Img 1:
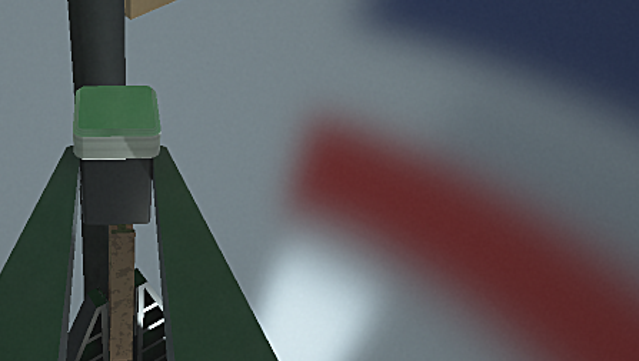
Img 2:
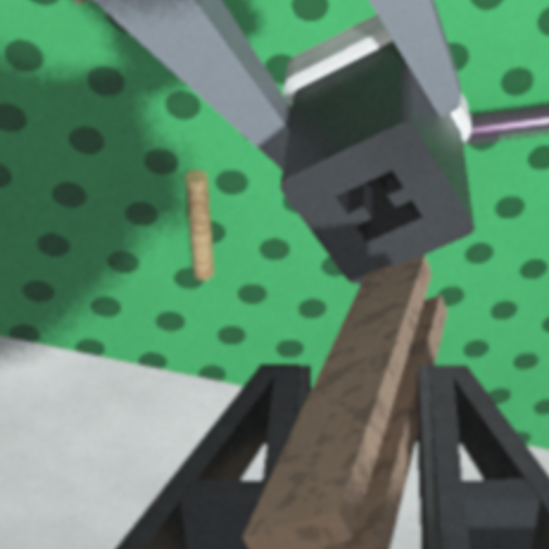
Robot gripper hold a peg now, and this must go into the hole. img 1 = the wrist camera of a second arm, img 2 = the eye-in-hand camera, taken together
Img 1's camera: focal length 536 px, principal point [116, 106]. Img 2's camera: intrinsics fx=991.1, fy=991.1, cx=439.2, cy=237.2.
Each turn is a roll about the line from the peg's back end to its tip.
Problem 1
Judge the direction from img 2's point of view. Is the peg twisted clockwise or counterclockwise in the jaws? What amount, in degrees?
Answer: 23° counterclockwise
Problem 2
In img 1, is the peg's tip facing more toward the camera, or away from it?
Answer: Toward
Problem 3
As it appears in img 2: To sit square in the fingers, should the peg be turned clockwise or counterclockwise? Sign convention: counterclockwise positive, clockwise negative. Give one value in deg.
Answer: -23
